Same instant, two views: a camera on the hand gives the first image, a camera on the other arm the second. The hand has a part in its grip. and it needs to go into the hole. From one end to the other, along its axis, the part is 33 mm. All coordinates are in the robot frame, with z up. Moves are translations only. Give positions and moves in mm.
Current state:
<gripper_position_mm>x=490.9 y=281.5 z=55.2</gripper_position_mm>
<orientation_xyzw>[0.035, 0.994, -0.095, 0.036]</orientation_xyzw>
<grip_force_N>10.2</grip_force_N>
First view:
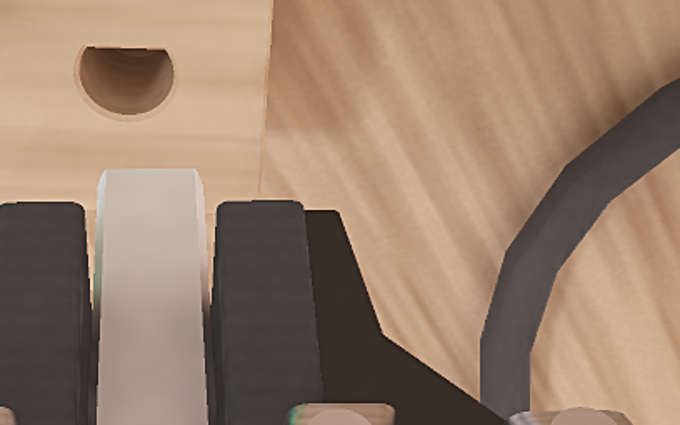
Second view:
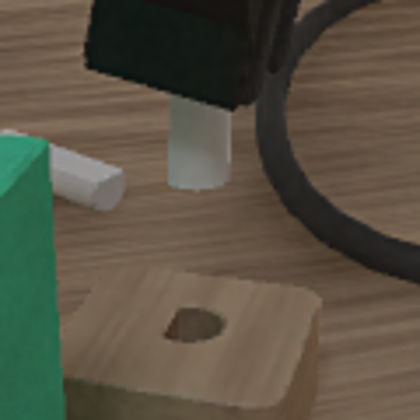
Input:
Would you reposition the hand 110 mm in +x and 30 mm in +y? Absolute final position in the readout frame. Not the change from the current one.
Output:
x=600.9 y=311.5 z=55.2

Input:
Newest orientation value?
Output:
[0.035, 0.994, -0.095, 0.036]

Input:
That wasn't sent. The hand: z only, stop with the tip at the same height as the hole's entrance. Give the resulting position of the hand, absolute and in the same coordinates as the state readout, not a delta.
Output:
x=490.9 y=281.5 z=34.4
